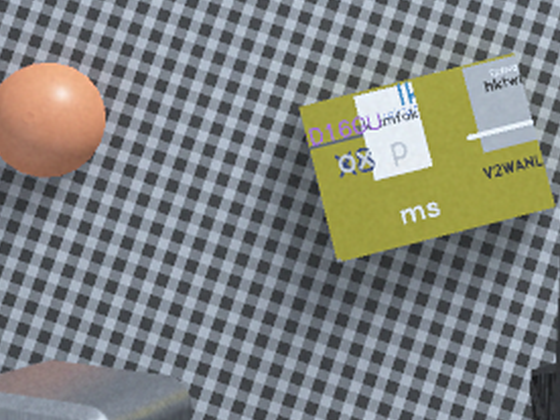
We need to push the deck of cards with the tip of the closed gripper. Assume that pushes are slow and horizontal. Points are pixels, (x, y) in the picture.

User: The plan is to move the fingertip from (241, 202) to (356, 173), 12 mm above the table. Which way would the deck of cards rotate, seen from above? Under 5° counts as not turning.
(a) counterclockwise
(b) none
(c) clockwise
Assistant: b

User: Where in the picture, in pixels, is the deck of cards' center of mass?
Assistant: (424, 156)

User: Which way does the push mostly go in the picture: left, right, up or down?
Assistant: right
